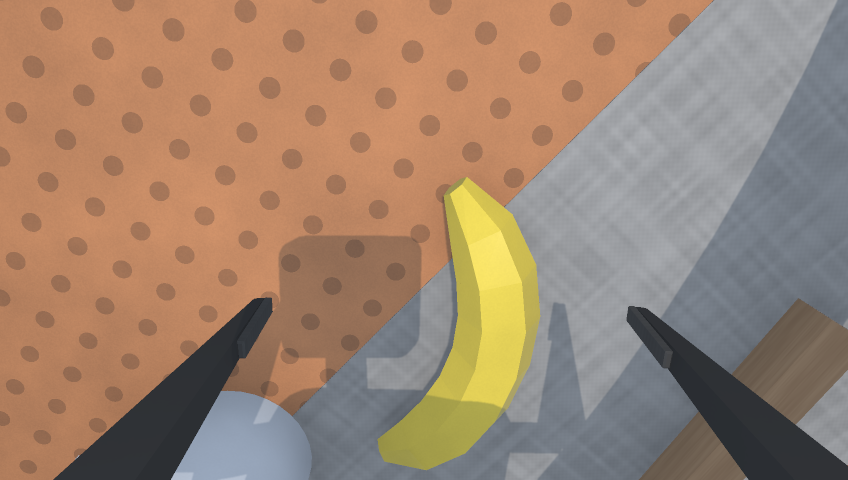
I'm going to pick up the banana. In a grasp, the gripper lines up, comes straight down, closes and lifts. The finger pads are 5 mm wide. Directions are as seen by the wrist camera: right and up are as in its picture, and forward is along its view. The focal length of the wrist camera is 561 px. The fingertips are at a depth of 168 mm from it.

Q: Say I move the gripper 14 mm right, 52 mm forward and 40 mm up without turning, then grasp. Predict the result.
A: The fingers miss it, and close on air.

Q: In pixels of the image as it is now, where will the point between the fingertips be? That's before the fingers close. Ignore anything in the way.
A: (478, 190)

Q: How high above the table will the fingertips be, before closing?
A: 15 mm
